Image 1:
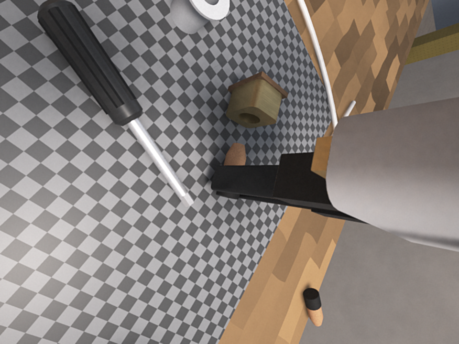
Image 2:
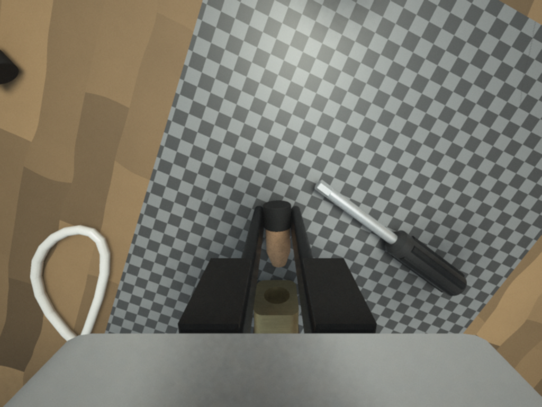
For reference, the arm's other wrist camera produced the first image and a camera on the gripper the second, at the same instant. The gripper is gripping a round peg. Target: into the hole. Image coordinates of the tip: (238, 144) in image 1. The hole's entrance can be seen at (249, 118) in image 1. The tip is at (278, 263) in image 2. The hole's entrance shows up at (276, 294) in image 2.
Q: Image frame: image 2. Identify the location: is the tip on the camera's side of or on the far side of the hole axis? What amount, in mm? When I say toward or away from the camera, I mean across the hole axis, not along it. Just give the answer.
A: far side, 3 mm
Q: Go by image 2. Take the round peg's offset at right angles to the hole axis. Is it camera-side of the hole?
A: No.
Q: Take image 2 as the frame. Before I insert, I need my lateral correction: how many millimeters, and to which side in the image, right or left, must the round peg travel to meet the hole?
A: 1 mm, left
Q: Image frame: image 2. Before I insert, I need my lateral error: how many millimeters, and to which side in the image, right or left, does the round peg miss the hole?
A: 1 mm, right
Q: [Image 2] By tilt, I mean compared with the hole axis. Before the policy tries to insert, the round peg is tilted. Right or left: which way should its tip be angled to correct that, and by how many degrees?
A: Left, 2 degrees
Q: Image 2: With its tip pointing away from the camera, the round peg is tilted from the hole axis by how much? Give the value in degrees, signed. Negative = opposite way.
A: 0
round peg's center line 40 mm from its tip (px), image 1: (228, 191)
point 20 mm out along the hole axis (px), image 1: (243, 140)
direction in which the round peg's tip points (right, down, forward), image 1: [0.22, -0.96, 0.15]
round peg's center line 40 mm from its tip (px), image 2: (277, 210)
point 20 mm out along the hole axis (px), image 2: (276, 271)
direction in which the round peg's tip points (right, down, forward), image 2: [0.03, 0.96, 0.28]
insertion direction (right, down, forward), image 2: [0.00, 0.96, 0.28]
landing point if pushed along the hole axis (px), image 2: (278, 292)
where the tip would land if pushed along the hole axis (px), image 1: (245, 118)
